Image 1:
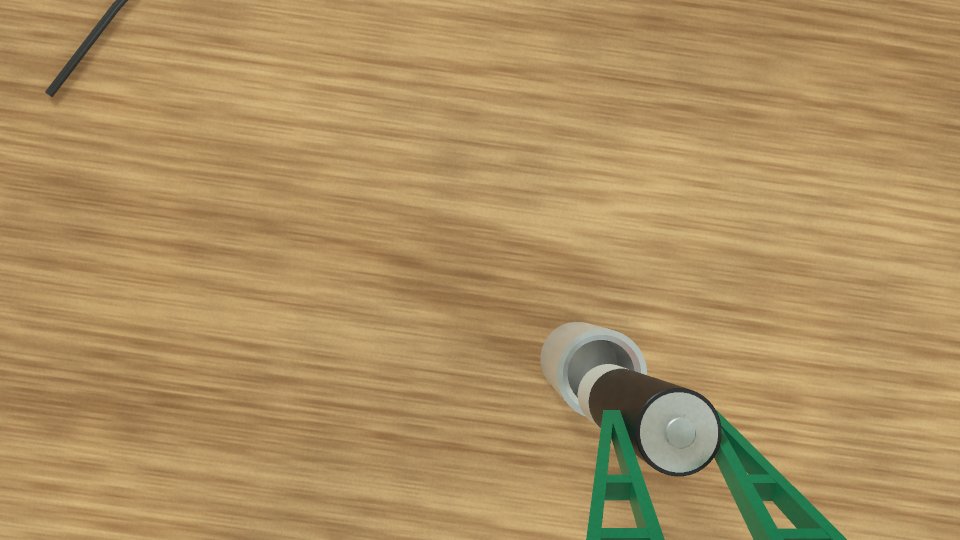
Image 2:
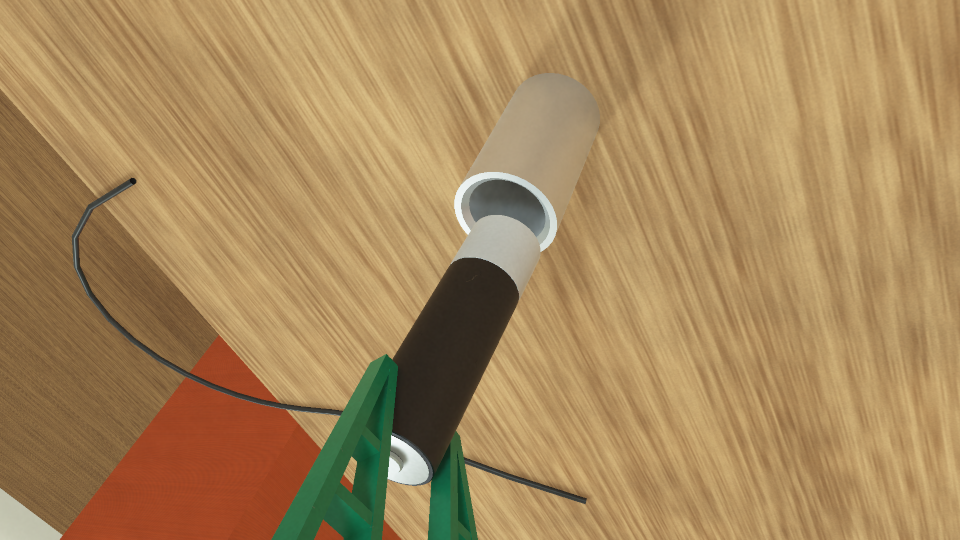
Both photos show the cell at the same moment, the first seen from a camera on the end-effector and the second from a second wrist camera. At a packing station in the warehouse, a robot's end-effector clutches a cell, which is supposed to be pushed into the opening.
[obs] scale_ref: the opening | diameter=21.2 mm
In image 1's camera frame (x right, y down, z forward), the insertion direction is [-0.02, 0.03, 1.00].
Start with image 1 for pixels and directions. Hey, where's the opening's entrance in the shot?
[602, 374]
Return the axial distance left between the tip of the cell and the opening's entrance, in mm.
12.3 mm
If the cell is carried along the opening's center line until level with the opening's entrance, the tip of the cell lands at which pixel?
[600, 389]
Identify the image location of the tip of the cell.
[608, 395]
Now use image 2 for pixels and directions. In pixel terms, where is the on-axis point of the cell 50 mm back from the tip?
[422, 397]
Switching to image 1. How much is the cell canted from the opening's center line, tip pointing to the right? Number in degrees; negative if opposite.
-2.0
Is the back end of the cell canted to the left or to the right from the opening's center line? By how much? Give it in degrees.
right, 2.0°
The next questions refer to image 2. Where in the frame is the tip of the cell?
[506, 243]
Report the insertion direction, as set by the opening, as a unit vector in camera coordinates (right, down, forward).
[0.33, -0.67, 0.67]
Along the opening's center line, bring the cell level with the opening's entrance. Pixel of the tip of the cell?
[520, 213]
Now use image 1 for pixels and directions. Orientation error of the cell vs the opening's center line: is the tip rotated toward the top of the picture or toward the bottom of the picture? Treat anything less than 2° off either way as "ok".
ok
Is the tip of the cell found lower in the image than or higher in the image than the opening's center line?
lower
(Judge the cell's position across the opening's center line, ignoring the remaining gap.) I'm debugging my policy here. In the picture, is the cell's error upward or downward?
Downward
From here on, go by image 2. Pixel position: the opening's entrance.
[504, 216]
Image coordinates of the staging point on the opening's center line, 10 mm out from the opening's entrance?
[492, 240]
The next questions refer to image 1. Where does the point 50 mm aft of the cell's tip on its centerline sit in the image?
[657, 421]
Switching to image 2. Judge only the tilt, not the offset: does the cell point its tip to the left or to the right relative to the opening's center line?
right
